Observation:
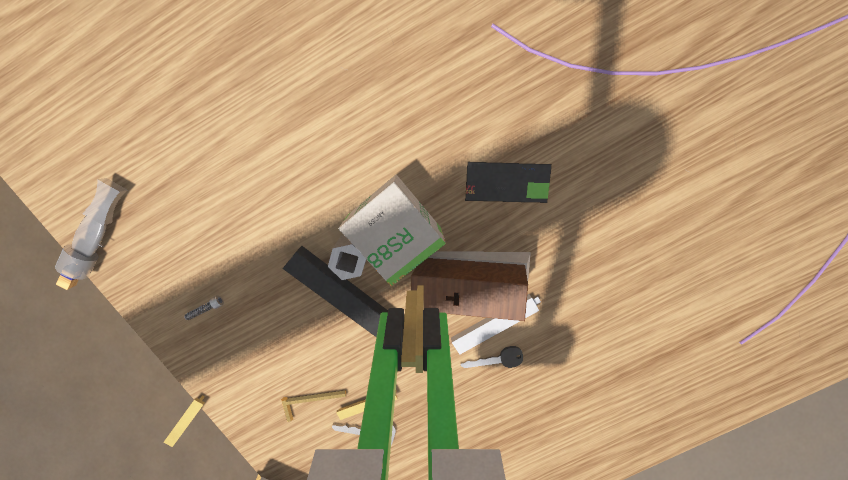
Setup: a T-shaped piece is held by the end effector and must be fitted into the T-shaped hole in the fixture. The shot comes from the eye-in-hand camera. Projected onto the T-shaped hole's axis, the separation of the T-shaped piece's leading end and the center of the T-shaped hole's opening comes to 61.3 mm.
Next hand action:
Tilt the T-shaped piece's tail end 12.7 degrees left and 4.3 degrees closer to the camera, pivoting on its tip. Shift the T-shaped piece 21.0 mm right and 23.4 mm farther from the camera. Then guide it straight in.
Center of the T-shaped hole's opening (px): (452, 298)
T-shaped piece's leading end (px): (414, 292)
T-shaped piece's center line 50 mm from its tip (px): (412, 360)
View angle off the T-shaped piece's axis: 31.2 degrees
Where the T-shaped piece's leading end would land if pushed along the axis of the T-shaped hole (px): (434, 255)
